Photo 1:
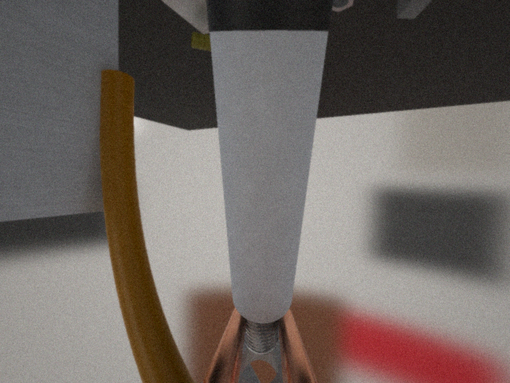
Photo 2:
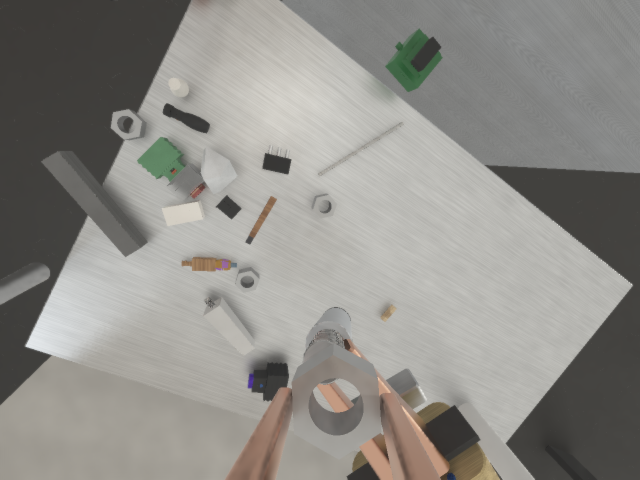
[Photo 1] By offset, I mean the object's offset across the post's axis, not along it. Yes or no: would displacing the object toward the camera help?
No

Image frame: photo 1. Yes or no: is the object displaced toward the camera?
Yes

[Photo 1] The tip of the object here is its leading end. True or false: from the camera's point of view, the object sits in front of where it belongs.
True

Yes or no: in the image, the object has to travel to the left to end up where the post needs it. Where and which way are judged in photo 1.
No

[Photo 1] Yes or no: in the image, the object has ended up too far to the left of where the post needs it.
Yes

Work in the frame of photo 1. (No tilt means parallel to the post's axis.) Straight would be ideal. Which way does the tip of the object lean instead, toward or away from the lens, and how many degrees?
Away from the lens, 4°

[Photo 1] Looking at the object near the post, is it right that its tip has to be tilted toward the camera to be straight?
Yes
